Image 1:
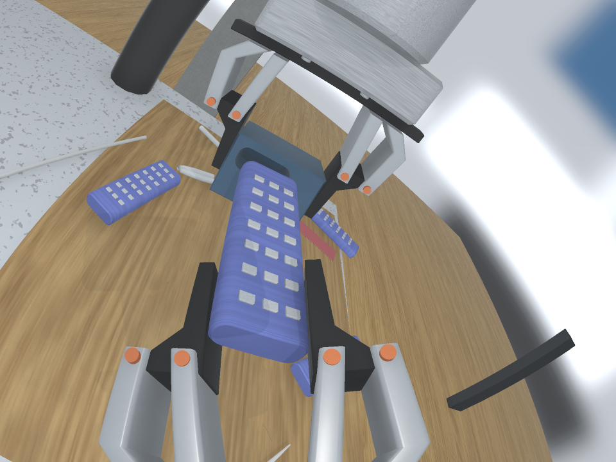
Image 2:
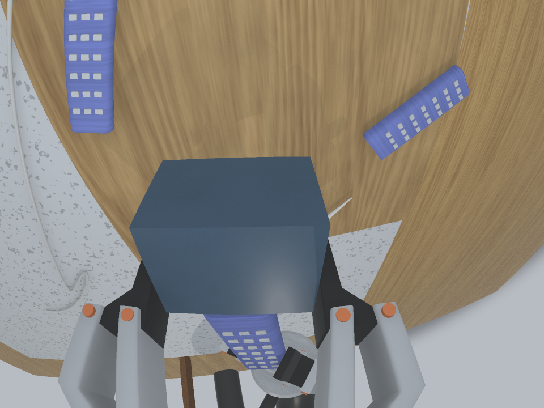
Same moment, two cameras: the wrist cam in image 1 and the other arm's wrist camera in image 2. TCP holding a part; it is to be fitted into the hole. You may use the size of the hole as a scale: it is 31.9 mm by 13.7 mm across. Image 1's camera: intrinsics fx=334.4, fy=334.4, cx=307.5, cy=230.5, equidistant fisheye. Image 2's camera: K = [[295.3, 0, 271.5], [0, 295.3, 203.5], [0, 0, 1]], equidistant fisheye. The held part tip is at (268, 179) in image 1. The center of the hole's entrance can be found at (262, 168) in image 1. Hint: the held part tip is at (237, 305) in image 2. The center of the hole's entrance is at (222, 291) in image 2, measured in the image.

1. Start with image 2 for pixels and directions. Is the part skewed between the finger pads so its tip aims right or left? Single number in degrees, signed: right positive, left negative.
0
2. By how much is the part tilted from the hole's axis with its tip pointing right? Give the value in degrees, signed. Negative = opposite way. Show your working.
Tip at (237, 305)
50 mm back along its center line: (255, 341)
If it were straight, that would be at (245, 352)
The difference has a component of 12.4 px right
At about 1.76 px/mm, that's 12.4 / 1.76 = 7.0 mm
Its back end leans asin(7.0 / 50) = 8° that way, so its tip points left
Final answer: -8
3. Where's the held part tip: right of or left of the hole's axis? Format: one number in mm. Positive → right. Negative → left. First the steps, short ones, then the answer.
Tip at (237, 305), hole at (222, 291)
Gap along the axis ≈ 11.2 mm
Pushed straight in, it lands at (234, 290)
Its miss has a component of 12.4 px right
Scale that way ≈ 2.5 px/mm
Offset = 12.4 / 2.5 = 5.0 mm
Final answer: 5.0
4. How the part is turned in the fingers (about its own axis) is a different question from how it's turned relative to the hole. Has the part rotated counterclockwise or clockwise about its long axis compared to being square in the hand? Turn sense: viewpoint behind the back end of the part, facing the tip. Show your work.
Across its tip, its midline runs from (204, 307) to (271, 303)
Square in the fingers, that would run from (210, 292) to (266, 320)
So it's rolled about 31° clockwise
Final answer: Clockwise
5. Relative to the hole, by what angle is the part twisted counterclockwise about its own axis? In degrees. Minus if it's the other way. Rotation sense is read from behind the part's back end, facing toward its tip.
0
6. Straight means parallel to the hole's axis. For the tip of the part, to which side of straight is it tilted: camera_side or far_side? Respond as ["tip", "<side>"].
["tip", "camera_side"]
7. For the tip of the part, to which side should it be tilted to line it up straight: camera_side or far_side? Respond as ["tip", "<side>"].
["tip", "far_side"]
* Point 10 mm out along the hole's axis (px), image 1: (260, 173)
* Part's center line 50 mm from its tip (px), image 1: (264, 239)
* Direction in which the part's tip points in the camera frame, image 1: [-0.06, -0.61, 0.79]
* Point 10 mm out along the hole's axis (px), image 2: (225, 305)
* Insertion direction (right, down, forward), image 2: [0.01, -0.79, -0.61]
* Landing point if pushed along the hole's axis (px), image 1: (269, 173)
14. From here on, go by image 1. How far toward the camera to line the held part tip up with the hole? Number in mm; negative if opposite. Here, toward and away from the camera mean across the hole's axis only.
1.6
